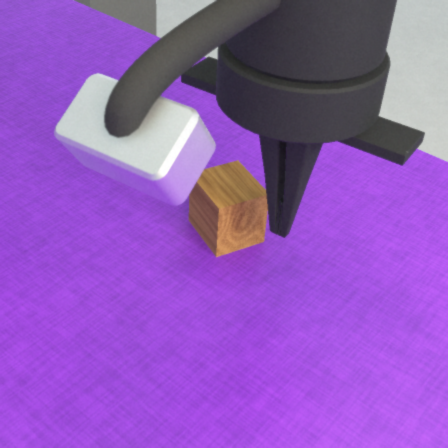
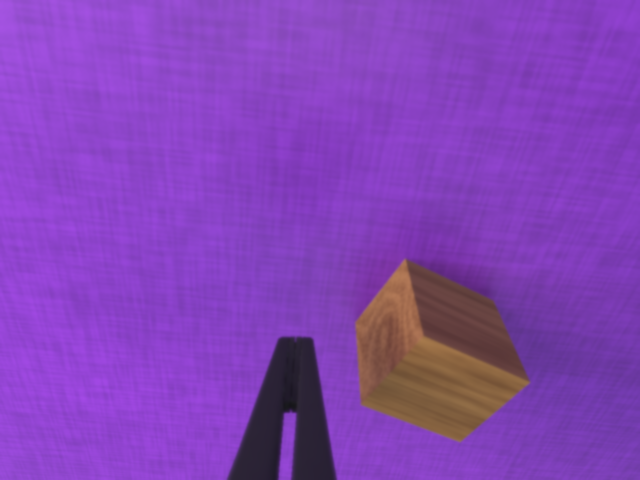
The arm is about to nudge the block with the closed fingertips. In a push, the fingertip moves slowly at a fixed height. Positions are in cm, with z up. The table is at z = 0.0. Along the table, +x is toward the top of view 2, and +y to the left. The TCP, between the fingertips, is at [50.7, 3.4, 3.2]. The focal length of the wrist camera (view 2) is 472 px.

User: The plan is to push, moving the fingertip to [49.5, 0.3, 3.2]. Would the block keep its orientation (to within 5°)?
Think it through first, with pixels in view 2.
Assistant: The push goes from [296, 341] to [400, 370].
In view 2, it goes mostly right.
The center of mass is at [432, 348]. Projected to the push's height, it's at [440, 380].
The push's line passes through the center of mass.
Pushing right, through the center of mass, slides it with almost no turn.
Answer: Yes.

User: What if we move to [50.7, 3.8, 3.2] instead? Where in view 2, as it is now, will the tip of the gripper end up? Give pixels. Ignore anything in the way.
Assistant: [284, 340]

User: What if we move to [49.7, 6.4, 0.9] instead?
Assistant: [215, 313]

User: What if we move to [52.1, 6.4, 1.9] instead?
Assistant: [196, 274]
